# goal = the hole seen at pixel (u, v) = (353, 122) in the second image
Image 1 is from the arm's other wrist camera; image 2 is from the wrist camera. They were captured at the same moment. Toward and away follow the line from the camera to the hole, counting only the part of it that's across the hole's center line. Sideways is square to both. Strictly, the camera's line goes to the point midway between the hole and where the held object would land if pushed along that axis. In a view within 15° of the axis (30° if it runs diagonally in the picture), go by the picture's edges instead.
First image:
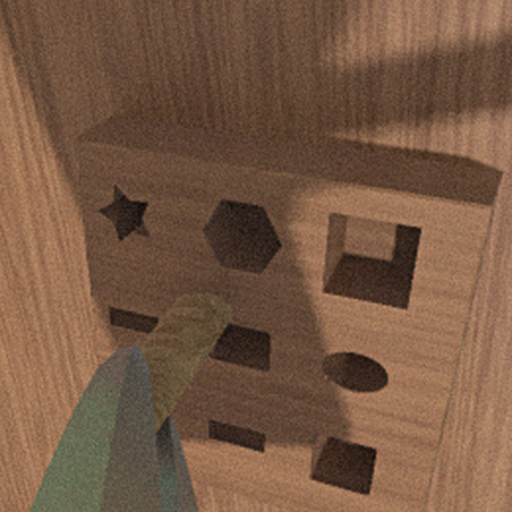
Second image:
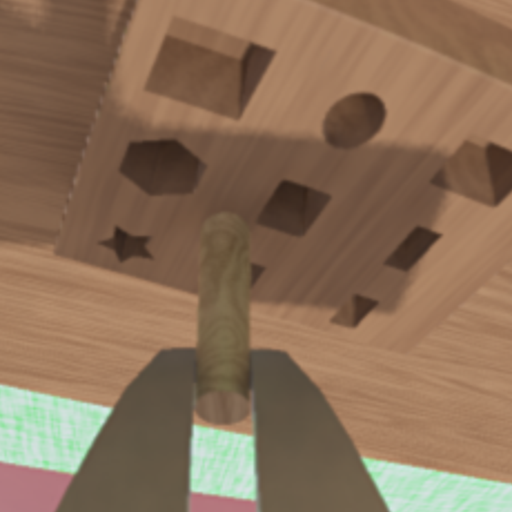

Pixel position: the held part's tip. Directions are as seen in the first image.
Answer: [202, 311]
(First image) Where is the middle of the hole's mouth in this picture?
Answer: [354, 372]
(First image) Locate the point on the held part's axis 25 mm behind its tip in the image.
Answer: [158, 373]
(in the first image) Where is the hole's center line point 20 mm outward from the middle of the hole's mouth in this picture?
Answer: [332, 419]
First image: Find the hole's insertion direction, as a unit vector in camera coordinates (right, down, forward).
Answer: [0.39, -0.56, 0.73]
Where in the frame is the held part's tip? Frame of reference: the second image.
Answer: [225, 235]
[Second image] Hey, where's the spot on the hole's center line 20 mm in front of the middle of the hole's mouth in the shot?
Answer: [351, 196]
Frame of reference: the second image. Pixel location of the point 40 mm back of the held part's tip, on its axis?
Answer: [222, 396]
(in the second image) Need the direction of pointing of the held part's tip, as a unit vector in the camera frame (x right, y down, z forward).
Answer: [-0.03, -0.89, 0.46]
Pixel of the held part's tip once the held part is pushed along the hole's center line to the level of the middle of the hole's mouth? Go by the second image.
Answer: [228, 211]
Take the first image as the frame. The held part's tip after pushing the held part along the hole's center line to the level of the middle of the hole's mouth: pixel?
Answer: [213, 297]
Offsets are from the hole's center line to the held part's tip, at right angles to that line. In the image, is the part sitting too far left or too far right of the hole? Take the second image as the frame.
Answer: Left
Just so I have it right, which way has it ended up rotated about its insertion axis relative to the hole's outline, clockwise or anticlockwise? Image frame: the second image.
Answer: Anticlockwise
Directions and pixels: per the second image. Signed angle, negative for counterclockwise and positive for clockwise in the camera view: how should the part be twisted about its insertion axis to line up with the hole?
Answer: 18°
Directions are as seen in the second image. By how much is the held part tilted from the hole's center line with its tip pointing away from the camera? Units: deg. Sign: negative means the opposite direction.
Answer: -2
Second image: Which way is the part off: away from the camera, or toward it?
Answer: away
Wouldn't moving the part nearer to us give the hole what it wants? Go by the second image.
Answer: Yes
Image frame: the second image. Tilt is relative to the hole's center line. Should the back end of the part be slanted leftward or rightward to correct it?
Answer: It should be slanted leftward.
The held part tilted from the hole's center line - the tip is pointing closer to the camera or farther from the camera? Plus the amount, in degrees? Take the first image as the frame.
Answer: Closer, 5°
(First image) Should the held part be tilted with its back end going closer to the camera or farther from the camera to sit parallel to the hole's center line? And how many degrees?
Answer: Closer, 5°
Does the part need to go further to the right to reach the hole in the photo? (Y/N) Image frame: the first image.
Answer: Y
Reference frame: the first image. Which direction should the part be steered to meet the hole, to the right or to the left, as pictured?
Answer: It should be steered to the right.
